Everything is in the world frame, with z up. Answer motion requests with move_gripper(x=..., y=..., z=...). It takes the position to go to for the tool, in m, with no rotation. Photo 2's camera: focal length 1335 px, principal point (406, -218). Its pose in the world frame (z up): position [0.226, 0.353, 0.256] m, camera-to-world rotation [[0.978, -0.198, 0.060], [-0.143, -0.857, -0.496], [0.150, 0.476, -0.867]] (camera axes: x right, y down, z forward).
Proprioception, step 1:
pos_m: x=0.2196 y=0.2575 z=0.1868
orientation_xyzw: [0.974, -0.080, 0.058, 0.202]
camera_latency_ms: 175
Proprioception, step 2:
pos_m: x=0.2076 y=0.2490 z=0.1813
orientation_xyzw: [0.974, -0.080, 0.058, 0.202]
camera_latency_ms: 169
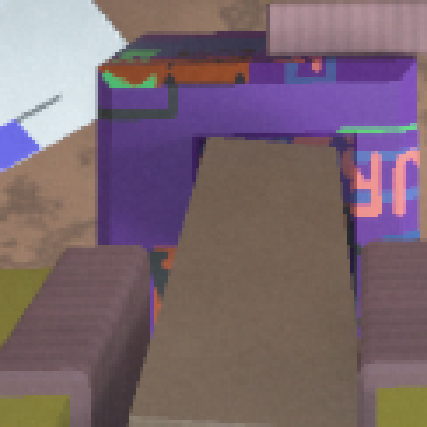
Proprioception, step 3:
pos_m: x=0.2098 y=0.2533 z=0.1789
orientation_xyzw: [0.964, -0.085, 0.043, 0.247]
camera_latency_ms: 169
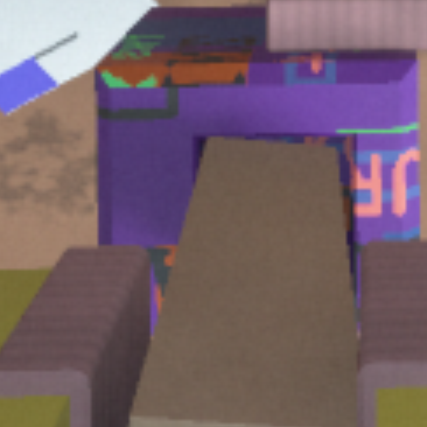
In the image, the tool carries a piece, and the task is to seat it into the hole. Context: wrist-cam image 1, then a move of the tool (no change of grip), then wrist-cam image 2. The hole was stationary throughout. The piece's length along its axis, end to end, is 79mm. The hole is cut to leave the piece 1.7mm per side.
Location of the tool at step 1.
x=0.2196 y=0.2575 z=0.1868
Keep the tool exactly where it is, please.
move_gripper(x=0.2098, y=0.2533, z=0.1789)
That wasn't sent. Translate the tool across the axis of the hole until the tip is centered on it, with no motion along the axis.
move_gripper(x=0.2106, y=0.2517, z=0.1798)
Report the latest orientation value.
[0.964, -0.085, 0.043, 0.247]
